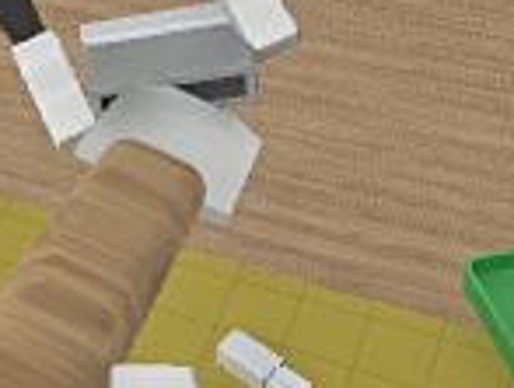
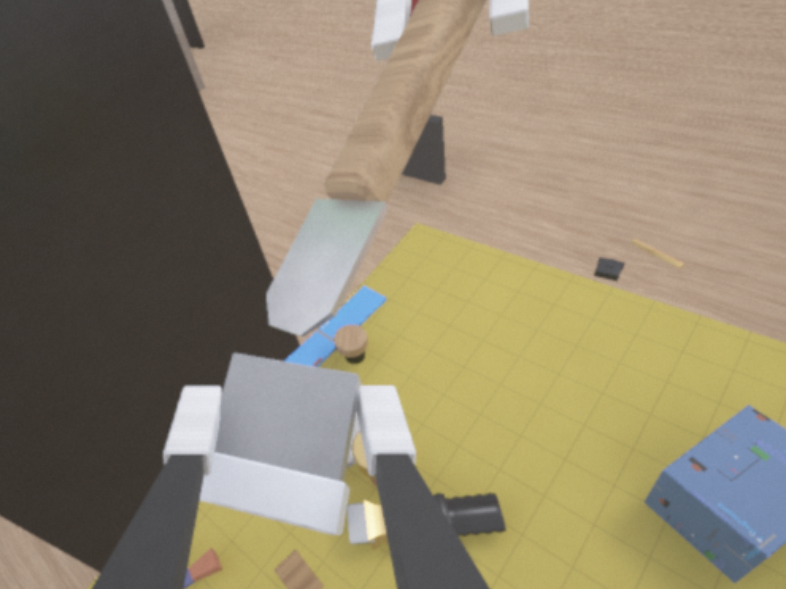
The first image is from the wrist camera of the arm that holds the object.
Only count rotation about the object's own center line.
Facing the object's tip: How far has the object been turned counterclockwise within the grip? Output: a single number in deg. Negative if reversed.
18.8
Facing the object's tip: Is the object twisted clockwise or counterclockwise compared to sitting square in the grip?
counterclockwise
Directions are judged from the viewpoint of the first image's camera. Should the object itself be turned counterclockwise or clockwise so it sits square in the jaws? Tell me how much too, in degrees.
counterclockwise, 18.8°
